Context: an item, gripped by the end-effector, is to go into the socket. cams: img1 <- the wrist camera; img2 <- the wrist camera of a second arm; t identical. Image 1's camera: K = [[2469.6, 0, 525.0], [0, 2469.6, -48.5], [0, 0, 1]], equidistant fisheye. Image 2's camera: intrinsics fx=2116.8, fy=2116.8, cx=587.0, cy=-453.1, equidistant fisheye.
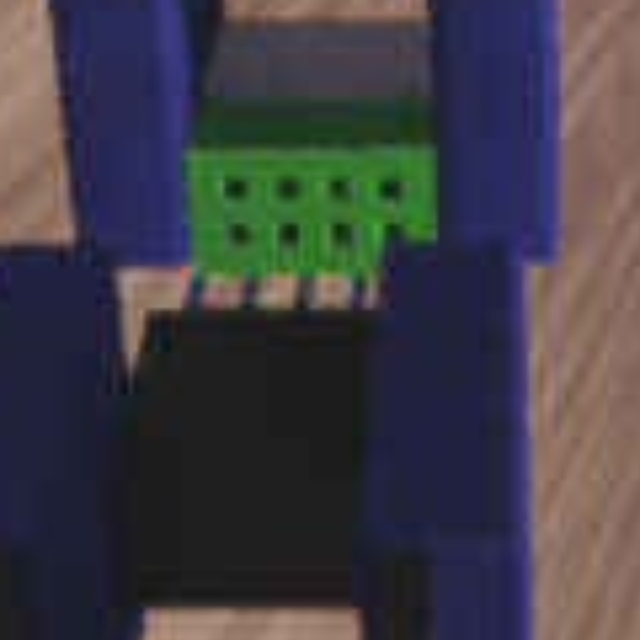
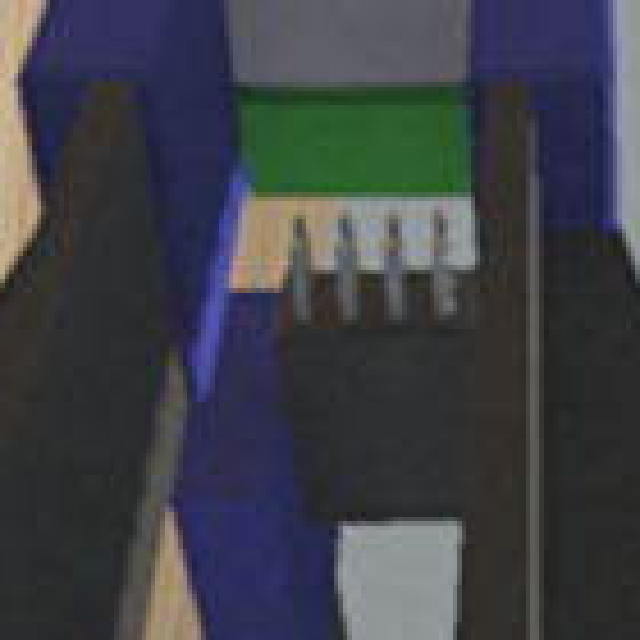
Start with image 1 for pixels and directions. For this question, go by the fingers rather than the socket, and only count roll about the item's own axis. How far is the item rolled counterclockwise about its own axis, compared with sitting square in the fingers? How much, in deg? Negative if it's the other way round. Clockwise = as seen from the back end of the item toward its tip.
0

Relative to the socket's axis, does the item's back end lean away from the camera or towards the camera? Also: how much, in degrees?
0°

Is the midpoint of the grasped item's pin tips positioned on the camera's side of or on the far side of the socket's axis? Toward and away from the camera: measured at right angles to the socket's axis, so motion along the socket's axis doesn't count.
far side

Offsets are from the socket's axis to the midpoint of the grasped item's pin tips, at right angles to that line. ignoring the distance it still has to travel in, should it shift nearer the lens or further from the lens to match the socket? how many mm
nearer the lens, 2.6 mm

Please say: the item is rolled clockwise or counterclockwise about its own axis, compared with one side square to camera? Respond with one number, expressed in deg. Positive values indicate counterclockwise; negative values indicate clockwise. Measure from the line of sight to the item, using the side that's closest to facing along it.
+11

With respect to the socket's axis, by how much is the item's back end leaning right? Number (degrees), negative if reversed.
+1

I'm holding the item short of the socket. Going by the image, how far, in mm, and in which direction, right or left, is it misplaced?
0.8 mm, left

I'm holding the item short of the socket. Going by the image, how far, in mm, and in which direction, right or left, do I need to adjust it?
0.8 mm, right
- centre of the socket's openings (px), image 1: (312, 212)
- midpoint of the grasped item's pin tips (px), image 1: (281, 305)
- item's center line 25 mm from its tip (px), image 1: (248, 525)
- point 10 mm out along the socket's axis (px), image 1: (298, 285)
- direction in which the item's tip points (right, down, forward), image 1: [-0.01, -0.37, 0.93]
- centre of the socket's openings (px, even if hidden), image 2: (375, 156)
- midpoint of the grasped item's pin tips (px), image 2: (367, 229)
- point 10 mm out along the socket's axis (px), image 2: (385, 264)
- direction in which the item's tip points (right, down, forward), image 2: [-0.04, -0.94, -0.35]
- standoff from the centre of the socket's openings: 8.5 mm
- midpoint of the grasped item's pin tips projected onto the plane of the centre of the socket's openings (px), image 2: (358, 137)
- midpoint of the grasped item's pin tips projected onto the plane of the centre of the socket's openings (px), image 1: (293, 243)

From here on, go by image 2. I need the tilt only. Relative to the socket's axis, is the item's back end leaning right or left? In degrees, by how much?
right, 1°
